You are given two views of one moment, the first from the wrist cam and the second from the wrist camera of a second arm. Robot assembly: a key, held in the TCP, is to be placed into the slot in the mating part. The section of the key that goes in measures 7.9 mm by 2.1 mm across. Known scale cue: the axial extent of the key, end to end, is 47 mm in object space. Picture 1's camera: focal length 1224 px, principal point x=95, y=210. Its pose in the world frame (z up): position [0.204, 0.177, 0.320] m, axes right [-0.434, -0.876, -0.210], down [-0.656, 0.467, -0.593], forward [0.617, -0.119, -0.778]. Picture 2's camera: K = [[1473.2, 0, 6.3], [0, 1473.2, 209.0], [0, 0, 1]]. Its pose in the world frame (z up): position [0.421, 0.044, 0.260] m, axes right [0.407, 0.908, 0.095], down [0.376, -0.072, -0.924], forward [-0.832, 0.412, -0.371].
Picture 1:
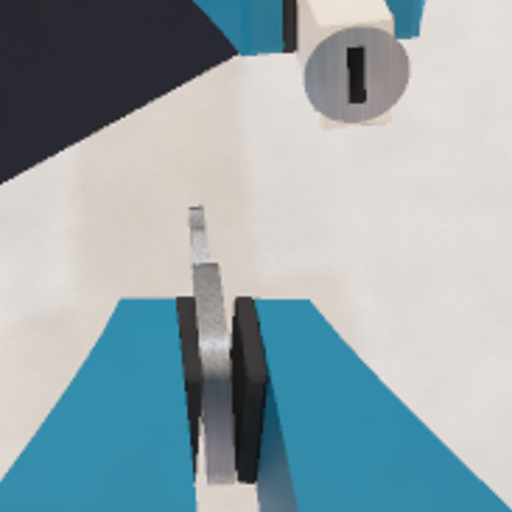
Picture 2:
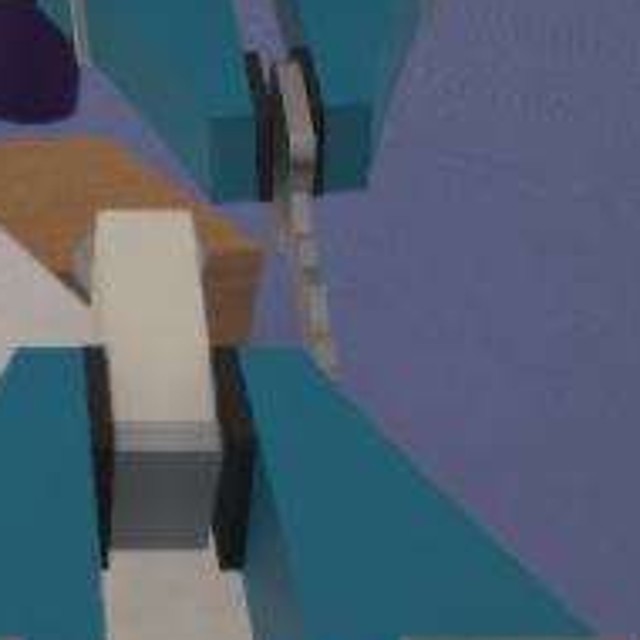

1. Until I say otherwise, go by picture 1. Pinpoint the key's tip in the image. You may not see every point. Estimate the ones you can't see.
x=196, y=213

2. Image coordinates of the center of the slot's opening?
x=356, y=75

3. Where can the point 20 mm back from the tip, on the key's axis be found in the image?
x=204, y=292

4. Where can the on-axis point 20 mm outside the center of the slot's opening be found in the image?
x=386, y=147

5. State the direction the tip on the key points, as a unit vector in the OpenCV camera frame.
[0.02, -0.49, 0.87]

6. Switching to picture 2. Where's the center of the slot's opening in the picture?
x=139, y=261

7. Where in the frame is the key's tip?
x=326, y=374

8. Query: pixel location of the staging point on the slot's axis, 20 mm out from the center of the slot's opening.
x=128, y=138

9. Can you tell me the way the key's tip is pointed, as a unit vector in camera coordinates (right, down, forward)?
[-0.01, 0.71, -0.71]

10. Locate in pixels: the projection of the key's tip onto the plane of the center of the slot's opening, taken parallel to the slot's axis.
x=326, y=375

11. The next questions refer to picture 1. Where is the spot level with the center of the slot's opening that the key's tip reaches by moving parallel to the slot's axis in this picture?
x=196, y=213

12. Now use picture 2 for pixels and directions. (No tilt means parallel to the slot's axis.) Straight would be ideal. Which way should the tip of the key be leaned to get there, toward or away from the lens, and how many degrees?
Toward the lens, 2°

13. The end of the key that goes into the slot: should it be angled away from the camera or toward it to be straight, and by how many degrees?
Toward the camera, 2°

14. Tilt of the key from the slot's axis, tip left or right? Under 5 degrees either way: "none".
none

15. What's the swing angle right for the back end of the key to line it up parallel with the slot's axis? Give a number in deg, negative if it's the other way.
-1

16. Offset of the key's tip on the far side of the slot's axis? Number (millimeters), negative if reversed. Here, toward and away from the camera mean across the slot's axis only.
+23

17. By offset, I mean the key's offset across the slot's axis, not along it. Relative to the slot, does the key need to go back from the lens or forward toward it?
Forward toward the lens, 23 mm.

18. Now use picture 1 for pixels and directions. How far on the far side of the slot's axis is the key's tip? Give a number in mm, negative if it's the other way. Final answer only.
+15
